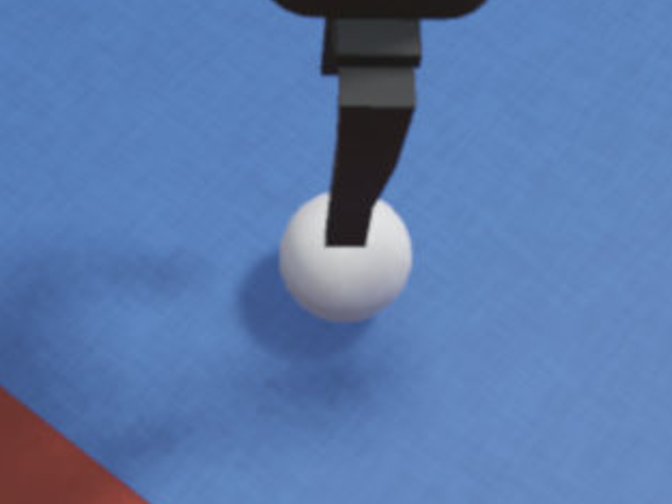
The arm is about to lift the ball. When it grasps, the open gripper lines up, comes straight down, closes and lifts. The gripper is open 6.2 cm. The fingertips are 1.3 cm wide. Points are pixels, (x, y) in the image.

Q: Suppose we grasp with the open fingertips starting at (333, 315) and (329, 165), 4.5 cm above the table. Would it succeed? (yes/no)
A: no
